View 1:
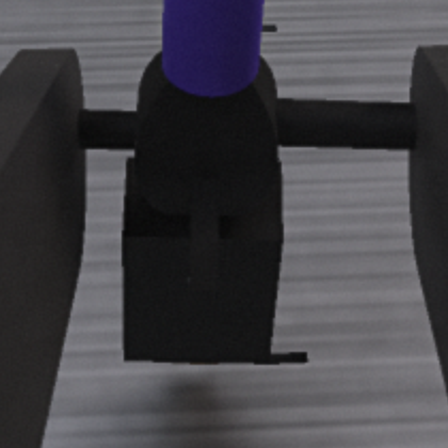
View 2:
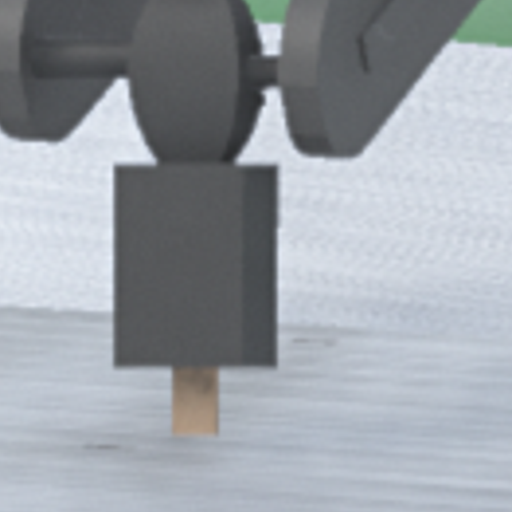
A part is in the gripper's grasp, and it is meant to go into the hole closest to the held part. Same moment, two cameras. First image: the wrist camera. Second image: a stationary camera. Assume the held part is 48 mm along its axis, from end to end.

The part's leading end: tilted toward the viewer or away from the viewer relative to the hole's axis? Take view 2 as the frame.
toward

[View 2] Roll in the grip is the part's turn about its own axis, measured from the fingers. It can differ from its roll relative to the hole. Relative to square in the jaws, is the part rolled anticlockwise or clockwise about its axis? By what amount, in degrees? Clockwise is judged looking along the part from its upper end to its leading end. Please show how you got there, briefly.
Across its leading end, its midline runs from (173, 434) to (217, 435)
Square in the fingers, that would run from (173, 434) to (217, 435)
So it's rolled about 0°
So: 0°

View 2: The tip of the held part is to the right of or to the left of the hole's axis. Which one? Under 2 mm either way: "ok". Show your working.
Leading end at (195, 435), hole at (110, 447)
Gap along the axis ≈ 1.2 mm
Pushed straight in, it lands at (195, 450)
Its miss has a component of 85.3 px to the right
Scale that way ≈ 13.43 px/mm
Offset = 85.3 / 13.43 = 6.4 mm
So: right

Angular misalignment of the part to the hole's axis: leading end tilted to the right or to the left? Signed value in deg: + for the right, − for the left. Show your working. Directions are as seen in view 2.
Leading end at (195, 435)
20 mm back along its center line: (196, 162)
If it were straight, that would be at (192, 166)
The difference has a component of 4.7 px to the right
At about 13.57 px/mm, that's 4.7 / 13.57 = 0.3 mm
Its upper end leans asin(0.3 / 20) = 1° that way, so its leading end points to the left
So: -1

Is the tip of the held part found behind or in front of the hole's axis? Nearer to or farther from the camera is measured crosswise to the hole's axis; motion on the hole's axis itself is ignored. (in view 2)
in front

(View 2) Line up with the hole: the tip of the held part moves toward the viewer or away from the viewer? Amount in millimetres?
away, 1.6 mm
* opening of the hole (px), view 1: (280, 358)
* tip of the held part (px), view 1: (195, 360)
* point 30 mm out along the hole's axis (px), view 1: (283, 43)
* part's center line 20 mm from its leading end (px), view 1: (203, 197)
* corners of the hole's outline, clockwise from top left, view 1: (253, 353), (307, 351), (308, 363), (254, 365)
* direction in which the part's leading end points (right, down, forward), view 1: [-0.08, 0.66, 0.75]
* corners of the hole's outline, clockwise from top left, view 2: (81, 446), (87, 443), (138, 447), (132, 450)
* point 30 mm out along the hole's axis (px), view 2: (103, 44)
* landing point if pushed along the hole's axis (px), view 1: (196, 371)
